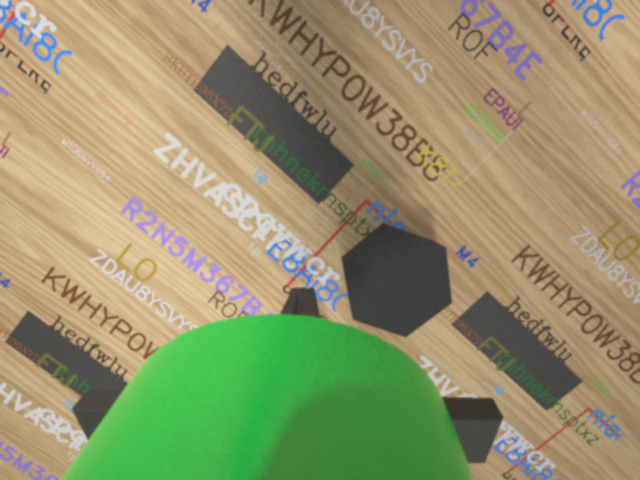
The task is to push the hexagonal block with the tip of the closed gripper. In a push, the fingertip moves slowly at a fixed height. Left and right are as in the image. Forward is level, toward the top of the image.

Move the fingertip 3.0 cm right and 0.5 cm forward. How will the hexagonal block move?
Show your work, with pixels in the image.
The push goes from (303, 293) to (373, 282).
In the image, it goes mostly right.
The center of mass is at (394, 279).
The push's line passes through the center of mass.
Pushing right, through the center of mass, slides it with almost no turn.
Answer: It slides along with almost no turn.

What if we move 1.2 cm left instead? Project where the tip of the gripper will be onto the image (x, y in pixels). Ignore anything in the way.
(276, 293)

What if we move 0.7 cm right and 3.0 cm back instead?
(320, 354)
